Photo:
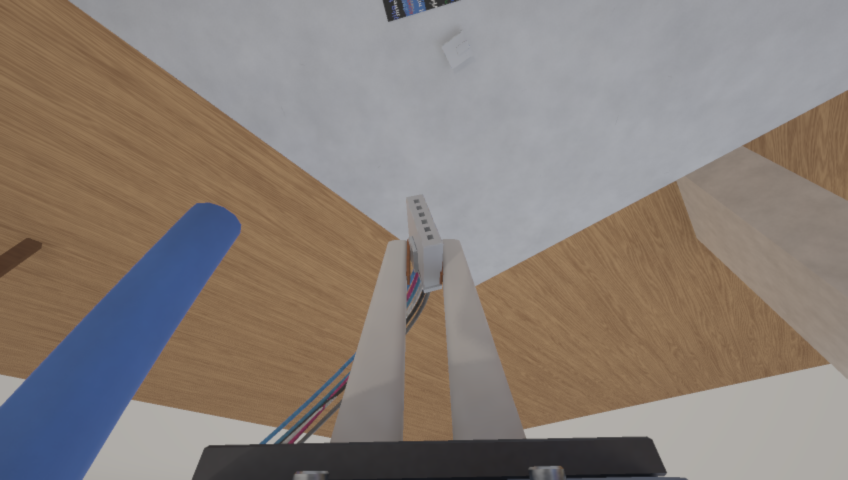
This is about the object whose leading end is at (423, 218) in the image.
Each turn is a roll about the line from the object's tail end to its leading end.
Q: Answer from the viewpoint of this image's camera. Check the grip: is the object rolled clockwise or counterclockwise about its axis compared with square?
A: counterclockwise
